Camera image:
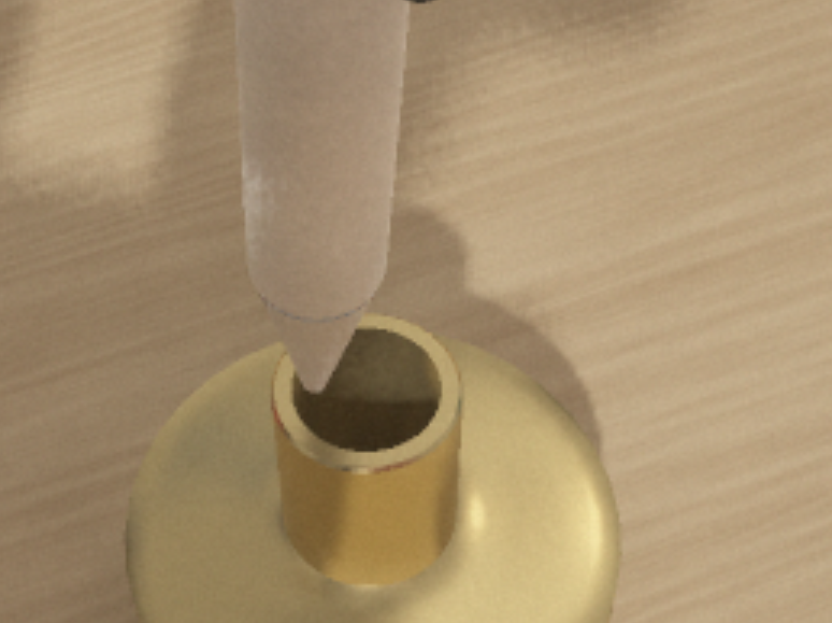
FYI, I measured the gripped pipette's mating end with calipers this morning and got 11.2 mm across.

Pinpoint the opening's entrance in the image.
(366,388)
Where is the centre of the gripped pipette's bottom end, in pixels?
(314,382)
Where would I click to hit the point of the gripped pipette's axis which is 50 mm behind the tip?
(320,59)
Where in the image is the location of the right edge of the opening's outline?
(441,385)
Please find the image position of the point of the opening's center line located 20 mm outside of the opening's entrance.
(362,260)
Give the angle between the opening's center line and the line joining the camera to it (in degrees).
34°
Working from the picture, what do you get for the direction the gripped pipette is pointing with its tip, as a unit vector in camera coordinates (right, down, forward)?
[0.04, 0.50, 0.86]
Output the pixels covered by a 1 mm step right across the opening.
10.3
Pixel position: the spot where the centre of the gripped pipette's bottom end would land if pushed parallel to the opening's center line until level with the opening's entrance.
(315,400)
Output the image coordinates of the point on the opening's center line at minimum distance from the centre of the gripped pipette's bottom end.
(365,369)
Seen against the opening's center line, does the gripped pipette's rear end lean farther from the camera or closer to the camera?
Closer
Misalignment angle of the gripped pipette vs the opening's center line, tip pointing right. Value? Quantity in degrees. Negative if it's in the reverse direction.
-2
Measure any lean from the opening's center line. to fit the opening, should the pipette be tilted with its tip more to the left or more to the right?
right
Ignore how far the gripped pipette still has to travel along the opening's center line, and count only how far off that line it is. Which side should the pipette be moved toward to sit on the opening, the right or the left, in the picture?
right
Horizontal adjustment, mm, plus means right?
5.0 mm
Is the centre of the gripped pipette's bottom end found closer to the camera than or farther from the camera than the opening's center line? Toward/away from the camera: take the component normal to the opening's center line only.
Closer
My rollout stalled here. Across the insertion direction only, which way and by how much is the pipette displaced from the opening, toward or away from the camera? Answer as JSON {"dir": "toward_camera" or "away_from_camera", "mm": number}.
{"dir": "toward_camera", "mm": 1.2}
